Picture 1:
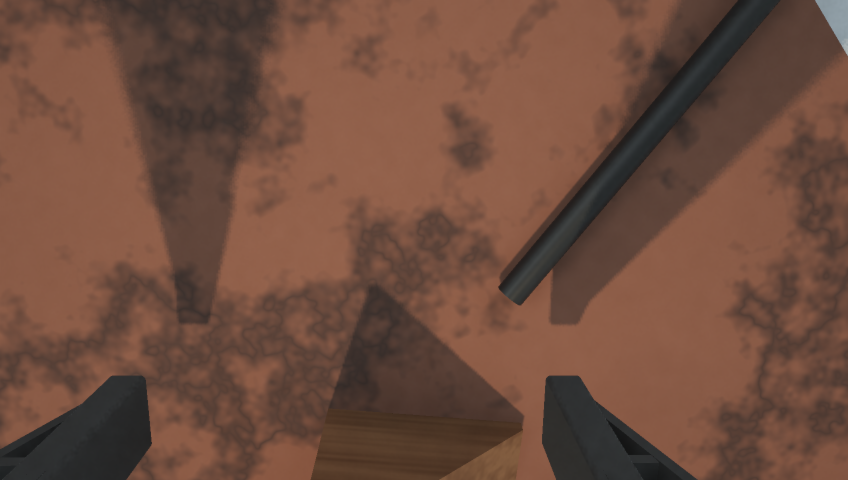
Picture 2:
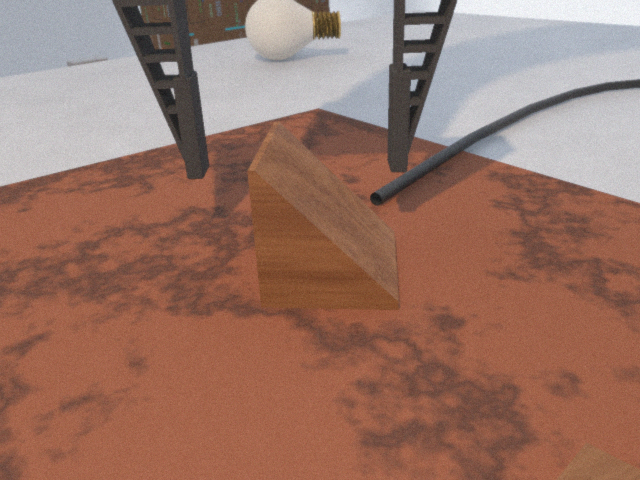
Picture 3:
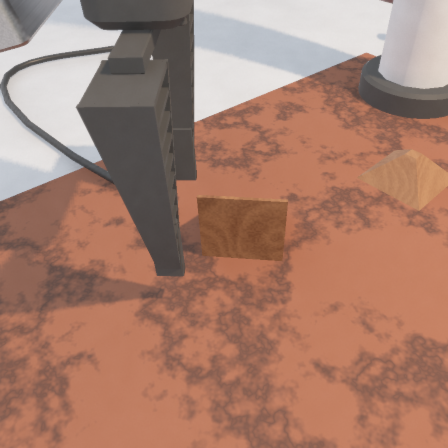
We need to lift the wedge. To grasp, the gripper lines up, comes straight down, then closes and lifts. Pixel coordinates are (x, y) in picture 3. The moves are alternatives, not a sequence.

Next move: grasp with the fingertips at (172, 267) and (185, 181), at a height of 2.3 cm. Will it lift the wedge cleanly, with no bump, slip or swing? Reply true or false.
false

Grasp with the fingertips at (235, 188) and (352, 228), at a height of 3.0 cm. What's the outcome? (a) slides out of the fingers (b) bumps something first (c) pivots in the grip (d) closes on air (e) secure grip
a
